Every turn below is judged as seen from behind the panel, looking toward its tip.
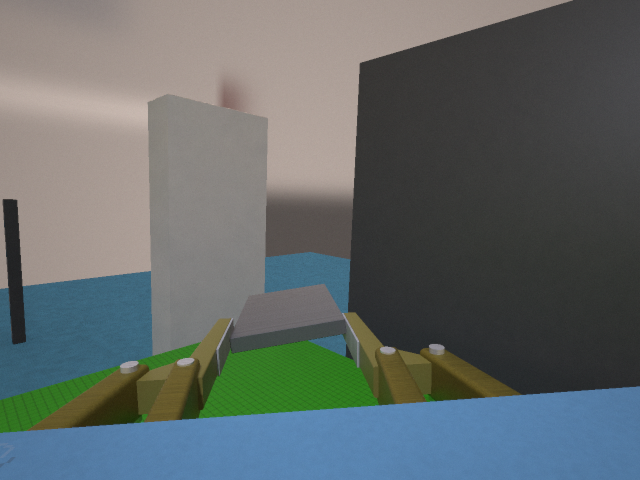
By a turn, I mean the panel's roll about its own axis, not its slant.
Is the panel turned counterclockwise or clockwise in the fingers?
counterclockwise
